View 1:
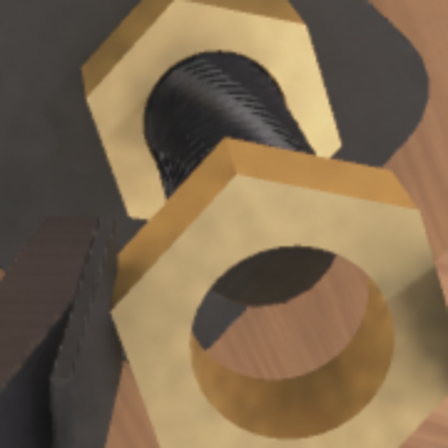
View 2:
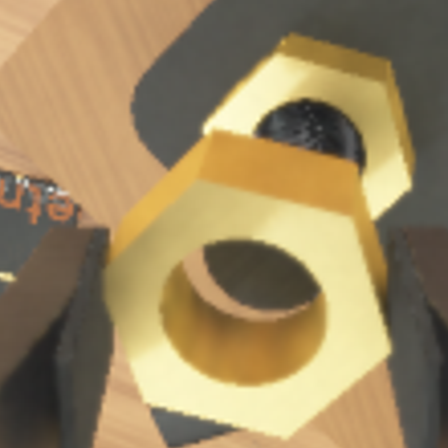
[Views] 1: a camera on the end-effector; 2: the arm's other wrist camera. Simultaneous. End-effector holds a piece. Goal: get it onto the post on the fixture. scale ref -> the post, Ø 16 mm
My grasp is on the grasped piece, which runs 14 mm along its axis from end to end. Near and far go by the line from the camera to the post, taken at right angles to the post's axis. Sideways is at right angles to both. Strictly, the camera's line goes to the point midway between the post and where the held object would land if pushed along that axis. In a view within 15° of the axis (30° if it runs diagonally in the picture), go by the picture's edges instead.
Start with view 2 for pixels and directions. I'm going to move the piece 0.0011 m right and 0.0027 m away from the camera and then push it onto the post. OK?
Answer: No. Tilt the piece's rear end 5° left and 3° towards the camera, pivoting on its leading end. Then make that move, and slide it straight on.
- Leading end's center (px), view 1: [275, 292]
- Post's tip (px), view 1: [262, 232]
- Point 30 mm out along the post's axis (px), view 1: [320, 372]
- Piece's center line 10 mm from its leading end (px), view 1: [287, 329]
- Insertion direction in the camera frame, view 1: [-0.16, -0.37, 0.91]
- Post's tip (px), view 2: [268, 251]
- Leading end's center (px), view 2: [257, 252]
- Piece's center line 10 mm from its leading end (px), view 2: [247, 297]
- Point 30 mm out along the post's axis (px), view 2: [220, 371]
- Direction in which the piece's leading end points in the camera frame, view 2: [0.10, -0.46, 0.88]
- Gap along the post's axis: 0.0076 m
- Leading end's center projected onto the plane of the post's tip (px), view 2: [267, 227]
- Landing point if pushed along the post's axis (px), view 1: [263, 260]
